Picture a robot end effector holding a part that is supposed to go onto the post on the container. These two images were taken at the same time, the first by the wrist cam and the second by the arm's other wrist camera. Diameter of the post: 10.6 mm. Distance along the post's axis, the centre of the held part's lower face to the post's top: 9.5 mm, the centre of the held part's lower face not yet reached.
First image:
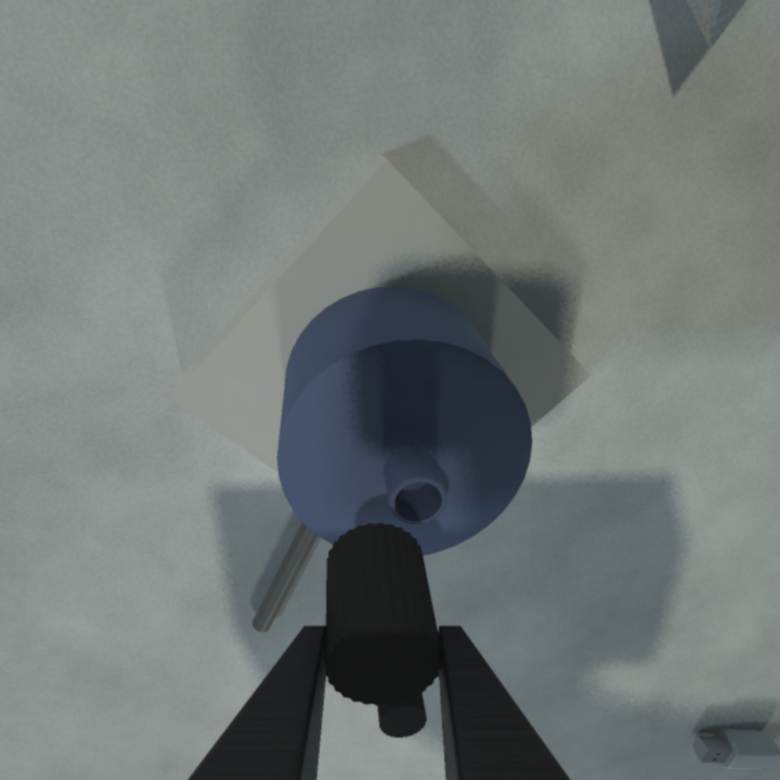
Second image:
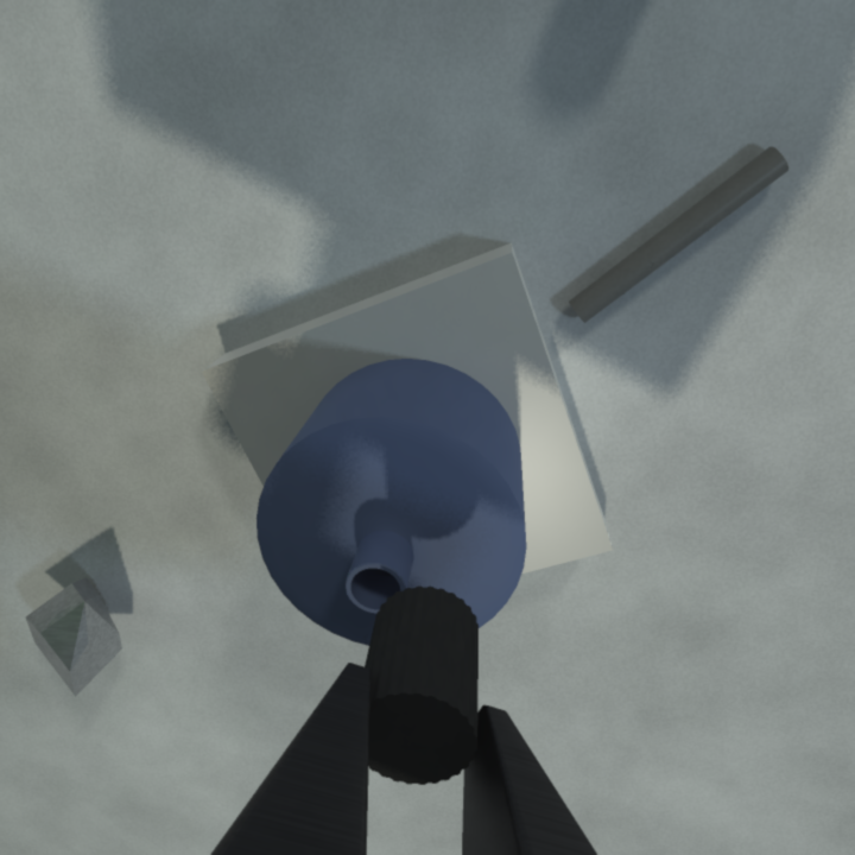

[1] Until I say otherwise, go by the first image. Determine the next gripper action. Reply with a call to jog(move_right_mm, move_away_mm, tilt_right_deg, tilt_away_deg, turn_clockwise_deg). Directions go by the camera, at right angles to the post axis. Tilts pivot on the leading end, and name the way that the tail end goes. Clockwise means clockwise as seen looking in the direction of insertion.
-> jog(9.3, -3.0, 2, 0, 0)
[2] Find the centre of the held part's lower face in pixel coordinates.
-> (375, 561)
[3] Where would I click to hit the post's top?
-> (418, 502)
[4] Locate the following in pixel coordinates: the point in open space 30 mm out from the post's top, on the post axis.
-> (452, 636)
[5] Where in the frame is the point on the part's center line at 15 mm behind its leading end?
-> (381, 632)
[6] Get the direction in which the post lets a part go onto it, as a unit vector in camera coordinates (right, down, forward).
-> [-0.12, -0.44, 0.89]
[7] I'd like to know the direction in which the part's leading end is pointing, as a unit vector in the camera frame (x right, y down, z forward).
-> [-0.09, -0.44, 0.89]
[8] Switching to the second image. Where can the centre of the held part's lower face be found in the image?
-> (426, 628)
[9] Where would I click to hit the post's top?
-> (375, 589)
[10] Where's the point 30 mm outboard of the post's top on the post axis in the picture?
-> (333, 734)
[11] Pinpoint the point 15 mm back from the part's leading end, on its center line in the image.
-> (417, 705)
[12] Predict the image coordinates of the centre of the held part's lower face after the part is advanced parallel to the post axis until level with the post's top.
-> (432, 590)
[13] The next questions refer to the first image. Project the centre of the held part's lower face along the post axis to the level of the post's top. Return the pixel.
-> (370, 525)
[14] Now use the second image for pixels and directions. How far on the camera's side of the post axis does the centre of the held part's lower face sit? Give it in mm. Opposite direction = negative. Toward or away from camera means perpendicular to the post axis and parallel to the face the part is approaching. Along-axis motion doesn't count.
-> 2.5
